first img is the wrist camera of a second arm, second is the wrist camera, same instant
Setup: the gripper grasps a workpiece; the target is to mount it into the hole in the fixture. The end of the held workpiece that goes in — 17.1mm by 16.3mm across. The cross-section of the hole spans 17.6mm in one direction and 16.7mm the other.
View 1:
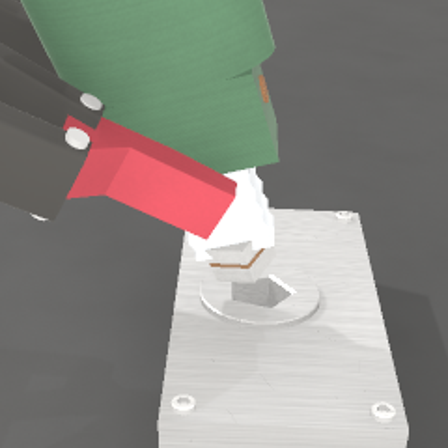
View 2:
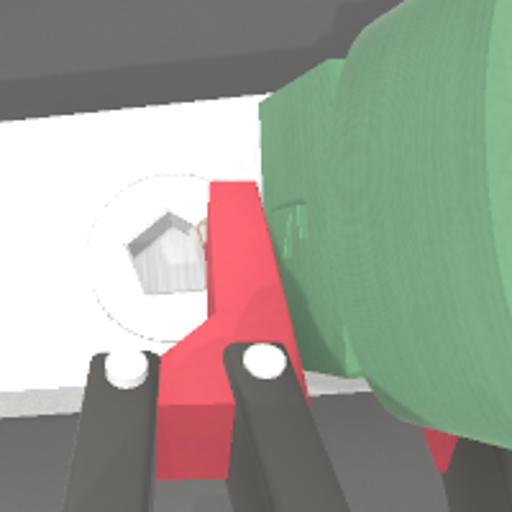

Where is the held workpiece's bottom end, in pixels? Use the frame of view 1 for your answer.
(244, 262)
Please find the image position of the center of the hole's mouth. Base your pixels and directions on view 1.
(260, 290)
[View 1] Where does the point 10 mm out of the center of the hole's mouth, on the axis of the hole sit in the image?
(262, 259)
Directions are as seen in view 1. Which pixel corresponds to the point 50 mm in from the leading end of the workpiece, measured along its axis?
(184, 109)
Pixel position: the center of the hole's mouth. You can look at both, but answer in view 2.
(172, 253)
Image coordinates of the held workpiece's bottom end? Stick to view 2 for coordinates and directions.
(234, 245)
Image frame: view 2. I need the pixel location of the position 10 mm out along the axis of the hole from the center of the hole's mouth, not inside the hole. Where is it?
(169, 234)
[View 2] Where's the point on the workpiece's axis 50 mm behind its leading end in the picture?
(362, 221)
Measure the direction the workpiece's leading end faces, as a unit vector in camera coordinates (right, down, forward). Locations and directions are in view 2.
[-0.17, 0.13, 0.98]
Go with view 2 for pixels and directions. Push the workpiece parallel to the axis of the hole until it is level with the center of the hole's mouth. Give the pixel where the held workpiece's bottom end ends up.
(234, 273)
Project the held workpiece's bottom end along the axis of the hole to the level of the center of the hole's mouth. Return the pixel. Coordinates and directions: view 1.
(241, 310)
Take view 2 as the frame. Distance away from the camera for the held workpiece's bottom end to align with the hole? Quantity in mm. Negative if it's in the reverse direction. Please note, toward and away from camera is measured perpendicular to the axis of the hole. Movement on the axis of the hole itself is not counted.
5
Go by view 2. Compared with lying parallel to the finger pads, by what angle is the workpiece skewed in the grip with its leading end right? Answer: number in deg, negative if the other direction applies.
-10.1
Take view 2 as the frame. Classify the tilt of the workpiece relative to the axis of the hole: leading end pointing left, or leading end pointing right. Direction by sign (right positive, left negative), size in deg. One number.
-16.4
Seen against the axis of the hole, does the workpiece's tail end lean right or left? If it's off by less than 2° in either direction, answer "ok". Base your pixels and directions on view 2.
Right
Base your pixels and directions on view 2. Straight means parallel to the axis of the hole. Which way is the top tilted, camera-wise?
Toward the camera.
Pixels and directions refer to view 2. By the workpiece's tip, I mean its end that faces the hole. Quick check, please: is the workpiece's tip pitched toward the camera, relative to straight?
No
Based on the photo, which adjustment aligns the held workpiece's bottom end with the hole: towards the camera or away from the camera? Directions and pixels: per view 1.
Away
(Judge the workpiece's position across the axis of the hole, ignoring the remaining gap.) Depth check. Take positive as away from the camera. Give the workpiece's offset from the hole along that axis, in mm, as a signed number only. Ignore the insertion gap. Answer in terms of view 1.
-12
